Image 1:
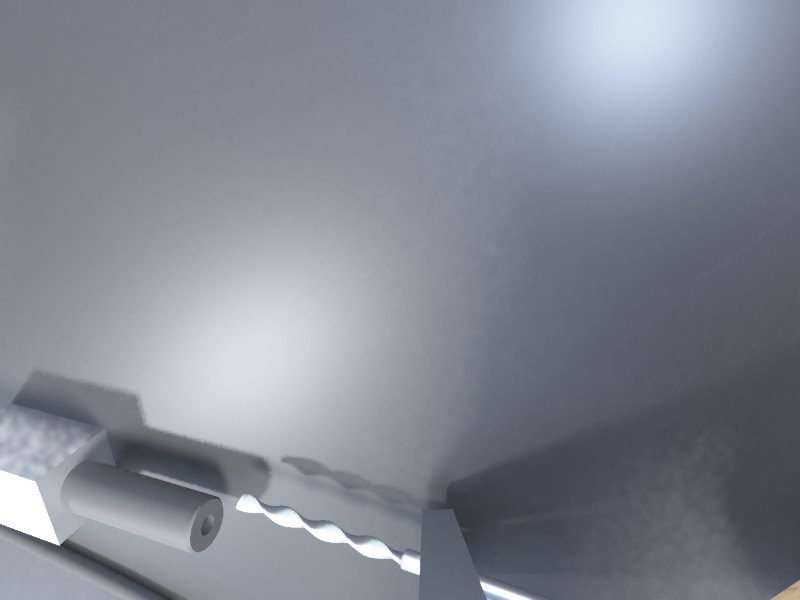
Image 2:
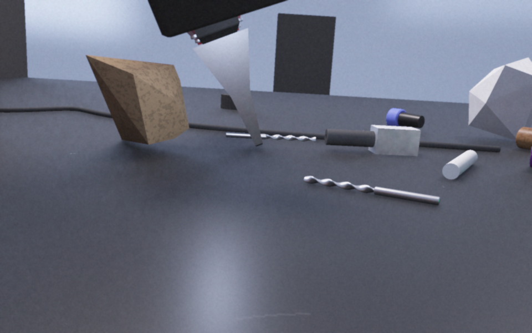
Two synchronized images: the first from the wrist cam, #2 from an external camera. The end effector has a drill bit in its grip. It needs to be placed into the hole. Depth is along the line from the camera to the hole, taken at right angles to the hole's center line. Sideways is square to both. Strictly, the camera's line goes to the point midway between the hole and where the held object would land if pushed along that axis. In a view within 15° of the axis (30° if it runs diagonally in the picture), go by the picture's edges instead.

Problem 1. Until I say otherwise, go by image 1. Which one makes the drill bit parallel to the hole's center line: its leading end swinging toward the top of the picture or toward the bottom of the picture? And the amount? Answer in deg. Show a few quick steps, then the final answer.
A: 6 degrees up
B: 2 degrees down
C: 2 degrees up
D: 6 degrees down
Leading end at (241, 500)
30 mm back along its center line: (406, 559)
If it were straight, that would be at (406, 548)
The difference has a component of 9.4 px toward the bottom of the picture
At about 6.99 px/mm, that's 9.4 / 6.99 = 1.3 mm
Its back end leans asin(1.3 / 30) = 2° that way, so its leading end points toward the top of the picture
Final answer: B

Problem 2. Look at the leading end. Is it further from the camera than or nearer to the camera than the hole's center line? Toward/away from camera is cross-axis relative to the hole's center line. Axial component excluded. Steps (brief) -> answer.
Image 1: leading end at (241, 500), hole at (207, 525)
Image 2: leading end at (315, 139), hole at (326, 136)
Let g be the gap along the axis, d the offset away from image 1's camera, and s the offset downward in image 1
s ≈ -5.4 mm
In image 1 it looks 3.7 mm out along the axis: 0.86 g + 0.52 d + 0.01 s = 3.7
In image 2 it looks 2.0 mm across the axis (down is positive): 0.5 d - 0.86 s = 2.0
Solving: g = 7.6 mm, d = -5.3 mm
Final answer: nearer

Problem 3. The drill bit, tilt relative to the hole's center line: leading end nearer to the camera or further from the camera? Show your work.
If it were straight, the drill bit would be seen about 61° from end-on
It's seen about 65° from end-on
Its back end leans 65 - 61 = 4° further from the camera, so its leading end points nearer to the camera
Final answer: nearer

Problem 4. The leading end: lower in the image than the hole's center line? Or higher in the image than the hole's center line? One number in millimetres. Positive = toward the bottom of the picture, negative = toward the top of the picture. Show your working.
Leading end at (241, 500), hole at (207, 525)
Gap along the axis ≈ 7.6 mm
Pushed straight in, it lands at (204, 489)
Its miss has a component of 33.4 px toward the top of the picture
Scale that way ≈ 6.19 px/mm
Offset = 33.4 / 6.19 = 5.4 mm
Final answer: -5.4
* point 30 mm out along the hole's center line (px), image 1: (360, 573)
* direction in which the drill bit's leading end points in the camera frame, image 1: [-0.94, -0.21, 0.28]
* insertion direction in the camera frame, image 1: [-0.94, -0.14, 0.32]
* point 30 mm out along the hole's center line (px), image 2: (277, 134)
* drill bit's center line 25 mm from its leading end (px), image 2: (273, 137)
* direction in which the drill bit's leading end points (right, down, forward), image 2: [1.00, 0.06, -0.02]
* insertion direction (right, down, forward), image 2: [1.00, 0.05, 0.06]
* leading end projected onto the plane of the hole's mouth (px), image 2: (328, 140)
